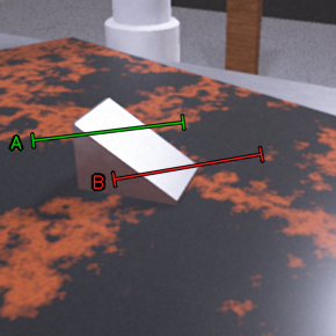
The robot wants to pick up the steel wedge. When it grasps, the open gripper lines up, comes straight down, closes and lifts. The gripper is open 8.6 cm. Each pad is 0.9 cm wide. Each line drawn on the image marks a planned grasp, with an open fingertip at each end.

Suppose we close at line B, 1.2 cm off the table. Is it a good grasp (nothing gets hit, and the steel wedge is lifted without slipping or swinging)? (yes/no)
no
